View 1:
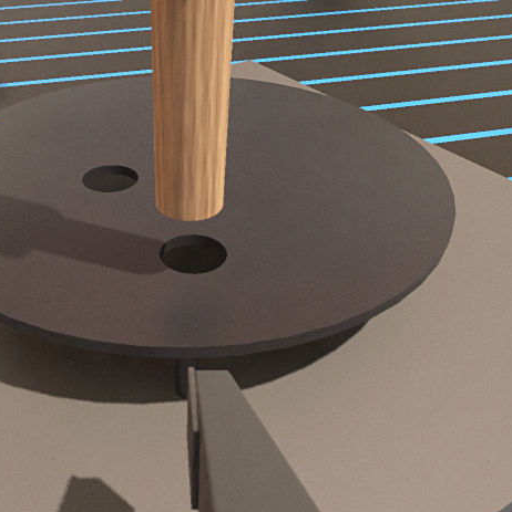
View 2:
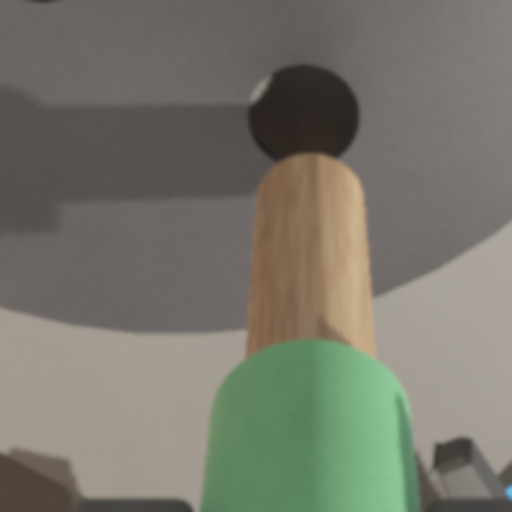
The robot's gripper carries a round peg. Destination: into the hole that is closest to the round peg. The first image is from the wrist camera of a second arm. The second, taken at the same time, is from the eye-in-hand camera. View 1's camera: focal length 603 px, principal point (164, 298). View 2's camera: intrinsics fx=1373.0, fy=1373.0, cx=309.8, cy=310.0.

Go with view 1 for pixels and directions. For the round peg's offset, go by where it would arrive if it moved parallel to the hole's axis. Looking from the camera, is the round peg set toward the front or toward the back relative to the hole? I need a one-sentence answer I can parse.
It is set toward the front.
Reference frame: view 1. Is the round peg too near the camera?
Yes
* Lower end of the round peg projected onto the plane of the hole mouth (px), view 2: (310, 150)
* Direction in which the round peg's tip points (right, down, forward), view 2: [0.00, -0.52, 0.85]
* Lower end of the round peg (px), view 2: (310, 202)
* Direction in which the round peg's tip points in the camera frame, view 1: [0.01, 0.77, 0.64]
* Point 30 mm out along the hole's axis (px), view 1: (195, 126)
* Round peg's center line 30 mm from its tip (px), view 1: (191, 49)
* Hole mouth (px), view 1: (193, 253)
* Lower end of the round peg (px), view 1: (189, 202)
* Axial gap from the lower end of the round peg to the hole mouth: 16 mm
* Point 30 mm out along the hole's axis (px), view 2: (302, 220)
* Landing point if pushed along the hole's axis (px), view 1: (188, 266)
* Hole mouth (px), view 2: (303, 117)
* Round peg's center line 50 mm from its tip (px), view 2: (310, 438)
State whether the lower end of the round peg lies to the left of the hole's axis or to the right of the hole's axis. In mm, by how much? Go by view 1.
Left, 1 mm
